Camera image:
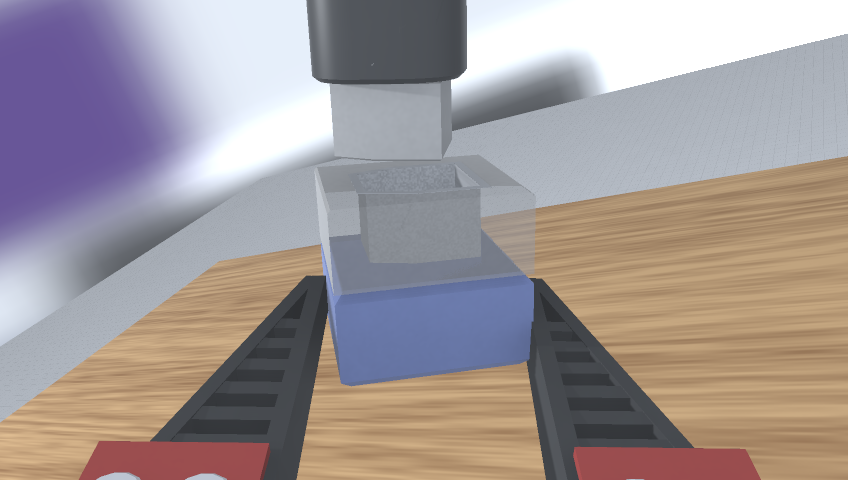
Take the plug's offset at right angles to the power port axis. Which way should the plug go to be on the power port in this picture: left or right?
right
